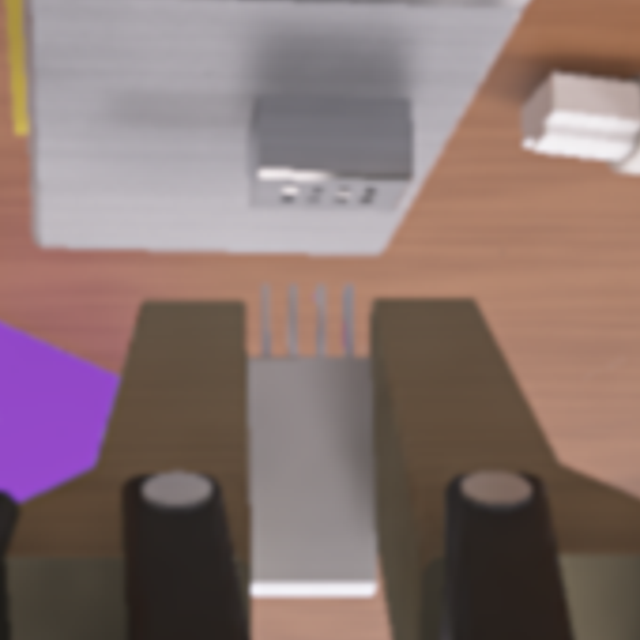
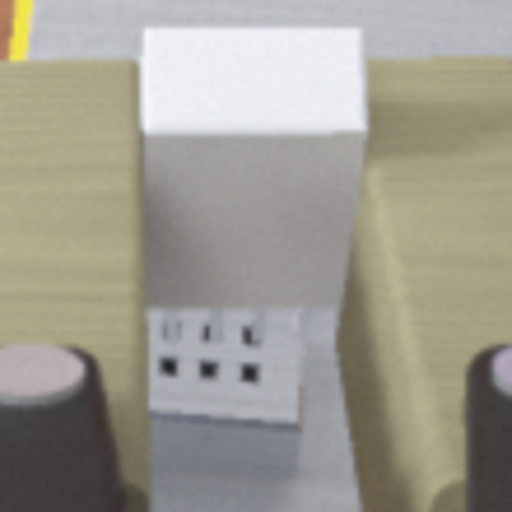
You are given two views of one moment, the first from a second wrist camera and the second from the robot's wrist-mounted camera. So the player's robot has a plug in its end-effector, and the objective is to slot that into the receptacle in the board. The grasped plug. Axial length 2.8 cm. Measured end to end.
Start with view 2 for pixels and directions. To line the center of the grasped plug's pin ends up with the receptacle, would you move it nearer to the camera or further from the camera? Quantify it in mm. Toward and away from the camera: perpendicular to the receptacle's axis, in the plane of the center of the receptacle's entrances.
further, 2.6 mm
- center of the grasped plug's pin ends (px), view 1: (306, 289)
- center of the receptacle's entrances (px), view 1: (329, 195)
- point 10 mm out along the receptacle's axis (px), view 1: (331, 295)
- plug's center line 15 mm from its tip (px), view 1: (308, 448)
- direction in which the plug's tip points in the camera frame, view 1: [0.00, -0.97, 0.24]
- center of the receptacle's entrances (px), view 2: (190, 349)
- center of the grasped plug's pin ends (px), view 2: (236, 317)
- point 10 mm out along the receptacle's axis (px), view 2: (193, 278)
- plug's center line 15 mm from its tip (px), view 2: (245, 197)
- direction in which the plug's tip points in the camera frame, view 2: [0.02, 0.48, 0.88]
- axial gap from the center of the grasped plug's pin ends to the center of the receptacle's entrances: 10.3 mm
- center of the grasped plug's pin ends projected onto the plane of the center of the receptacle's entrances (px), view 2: (230, 389)
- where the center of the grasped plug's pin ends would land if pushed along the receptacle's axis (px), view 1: (304, 185)
